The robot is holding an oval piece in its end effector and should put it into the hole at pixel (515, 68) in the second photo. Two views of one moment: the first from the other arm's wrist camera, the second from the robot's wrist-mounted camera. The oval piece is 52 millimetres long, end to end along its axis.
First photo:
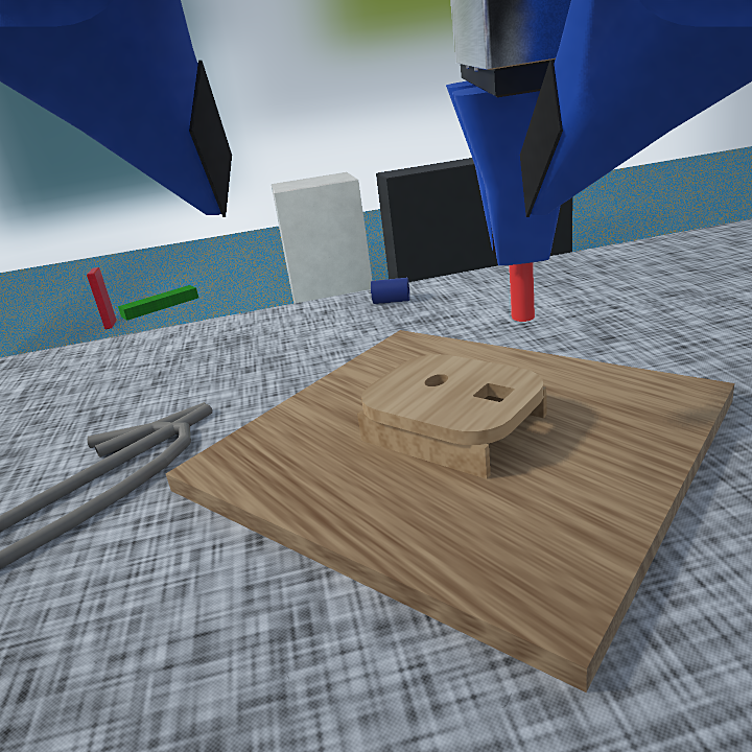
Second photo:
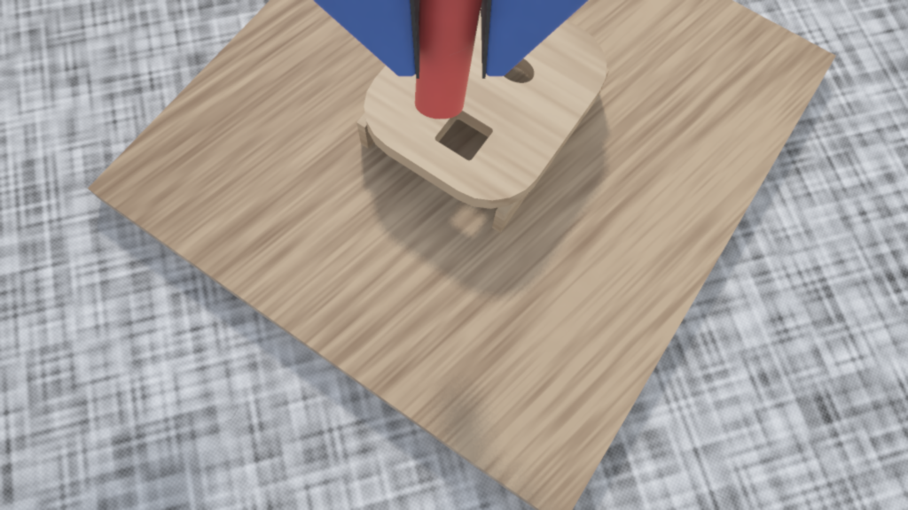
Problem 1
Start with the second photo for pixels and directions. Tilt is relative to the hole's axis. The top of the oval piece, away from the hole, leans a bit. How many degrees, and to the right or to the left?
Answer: 2.6° to the right

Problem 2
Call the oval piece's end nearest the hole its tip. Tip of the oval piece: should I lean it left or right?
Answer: Right.

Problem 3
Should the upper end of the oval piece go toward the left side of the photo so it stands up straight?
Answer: Yes

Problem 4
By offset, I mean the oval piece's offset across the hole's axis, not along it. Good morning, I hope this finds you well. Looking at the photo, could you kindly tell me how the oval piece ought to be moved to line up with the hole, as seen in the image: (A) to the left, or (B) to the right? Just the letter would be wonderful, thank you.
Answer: B

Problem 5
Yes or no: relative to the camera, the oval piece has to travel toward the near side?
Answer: No

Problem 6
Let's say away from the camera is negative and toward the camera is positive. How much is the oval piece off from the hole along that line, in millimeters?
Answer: +36 mm

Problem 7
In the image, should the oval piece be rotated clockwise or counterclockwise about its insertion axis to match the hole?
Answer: clockwise

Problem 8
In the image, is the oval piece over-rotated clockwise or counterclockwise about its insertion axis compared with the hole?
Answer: counterclockwise
